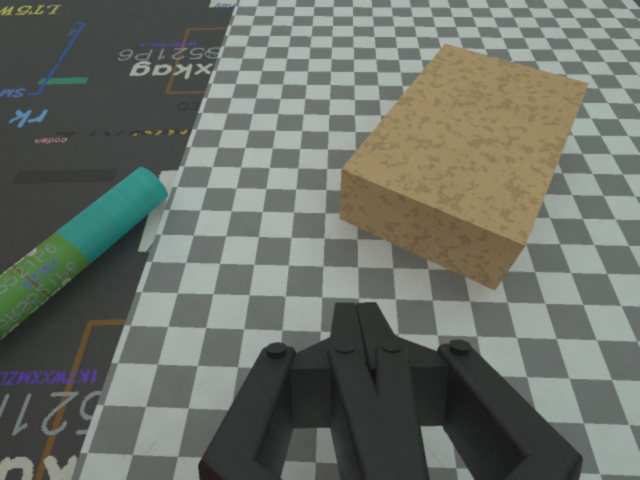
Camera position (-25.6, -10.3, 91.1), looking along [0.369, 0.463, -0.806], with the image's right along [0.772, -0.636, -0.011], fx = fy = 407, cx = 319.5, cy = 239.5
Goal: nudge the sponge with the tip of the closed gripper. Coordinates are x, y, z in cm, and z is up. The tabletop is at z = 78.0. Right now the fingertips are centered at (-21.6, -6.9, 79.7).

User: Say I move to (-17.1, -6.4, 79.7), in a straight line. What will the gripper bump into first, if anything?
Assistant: The sponge

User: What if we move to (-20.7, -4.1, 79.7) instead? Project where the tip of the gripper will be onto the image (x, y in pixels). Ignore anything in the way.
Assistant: (321, 250)
